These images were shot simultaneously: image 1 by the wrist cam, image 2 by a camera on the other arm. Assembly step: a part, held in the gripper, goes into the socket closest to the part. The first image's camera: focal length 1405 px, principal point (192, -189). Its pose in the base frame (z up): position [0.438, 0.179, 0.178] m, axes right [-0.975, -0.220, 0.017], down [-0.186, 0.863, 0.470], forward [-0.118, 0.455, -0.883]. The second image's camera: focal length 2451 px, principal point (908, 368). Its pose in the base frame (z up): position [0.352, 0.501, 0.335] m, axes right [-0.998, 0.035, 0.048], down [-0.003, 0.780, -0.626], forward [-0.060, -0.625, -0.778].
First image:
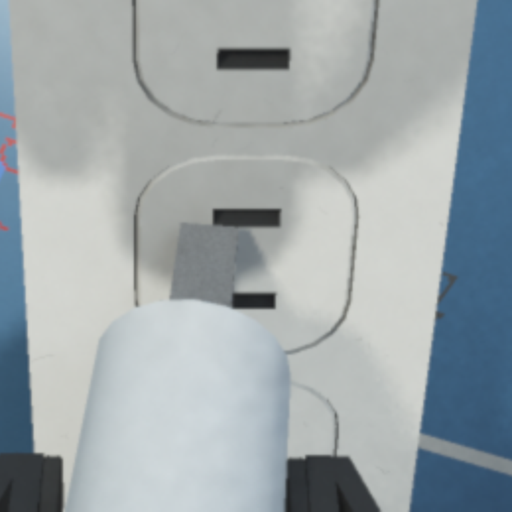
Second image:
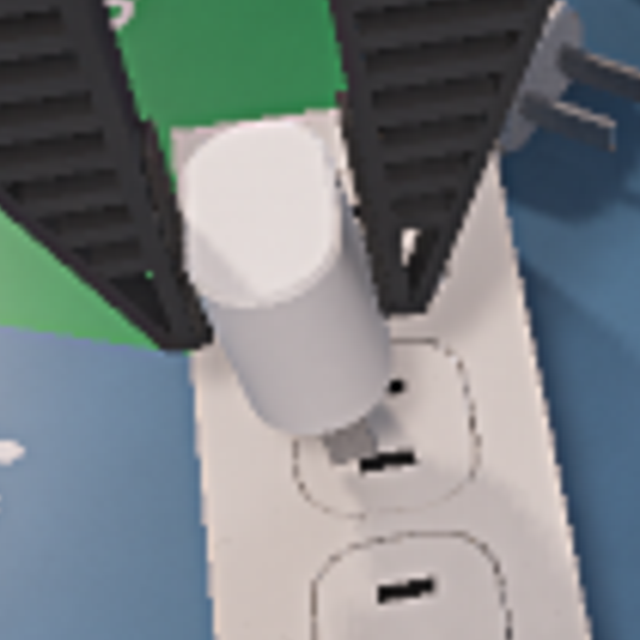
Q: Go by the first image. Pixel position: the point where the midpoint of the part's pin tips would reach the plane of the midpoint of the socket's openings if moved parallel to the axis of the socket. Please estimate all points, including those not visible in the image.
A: (208, 259)

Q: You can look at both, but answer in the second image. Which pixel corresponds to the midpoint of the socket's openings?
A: (382, 424)

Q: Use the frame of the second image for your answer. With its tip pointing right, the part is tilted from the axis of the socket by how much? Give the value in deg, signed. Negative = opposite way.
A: 7

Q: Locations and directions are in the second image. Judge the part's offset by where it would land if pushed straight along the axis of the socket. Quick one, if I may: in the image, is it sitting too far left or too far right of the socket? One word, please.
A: left

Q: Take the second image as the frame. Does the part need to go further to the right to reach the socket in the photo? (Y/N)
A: Y

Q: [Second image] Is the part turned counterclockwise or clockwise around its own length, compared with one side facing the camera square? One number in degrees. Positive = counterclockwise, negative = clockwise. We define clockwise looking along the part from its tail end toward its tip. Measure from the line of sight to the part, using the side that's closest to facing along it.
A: -12

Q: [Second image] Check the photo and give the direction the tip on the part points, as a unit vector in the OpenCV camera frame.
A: [0.07, 0.60, 0.80]

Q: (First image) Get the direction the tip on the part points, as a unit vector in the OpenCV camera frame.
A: [0.10, -0.47, 0.88]

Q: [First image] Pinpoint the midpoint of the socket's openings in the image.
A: (244, 260)

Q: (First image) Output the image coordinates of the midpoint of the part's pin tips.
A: (208, 269)

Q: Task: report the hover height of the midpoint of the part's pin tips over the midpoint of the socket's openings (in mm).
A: 1.5

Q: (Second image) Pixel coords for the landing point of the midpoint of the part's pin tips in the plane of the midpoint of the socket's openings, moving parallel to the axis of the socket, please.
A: (352, 428)

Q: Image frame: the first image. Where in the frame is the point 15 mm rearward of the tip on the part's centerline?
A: (195, 381)

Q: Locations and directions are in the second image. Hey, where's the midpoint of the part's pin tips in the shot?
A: (351, 422)

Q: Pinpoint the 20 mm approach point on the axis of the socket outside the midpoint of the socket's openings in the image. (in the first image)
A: (254, 411)

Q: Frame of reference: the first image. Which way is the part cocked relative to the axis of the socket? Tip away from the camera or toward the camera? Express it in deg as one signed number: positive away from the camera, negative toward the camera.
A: 0
